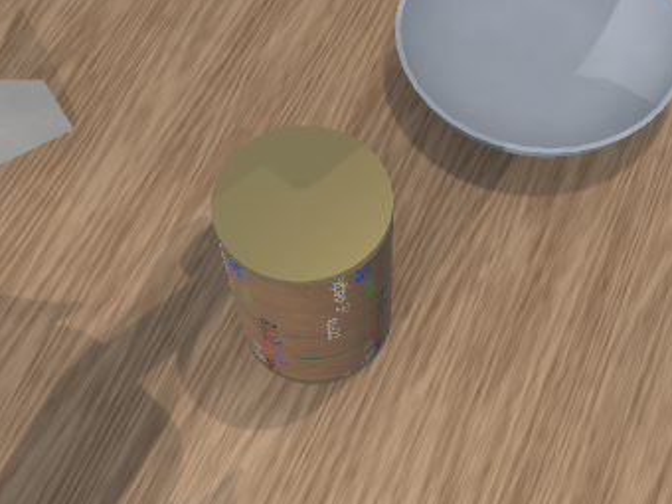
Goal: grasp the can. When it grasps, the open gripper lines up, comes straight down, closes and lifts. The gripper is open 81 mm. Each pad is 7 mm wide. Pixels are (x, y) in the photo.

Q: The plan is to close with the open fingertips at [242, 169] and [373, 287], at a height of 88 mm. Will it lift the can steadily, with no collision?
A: Yes.
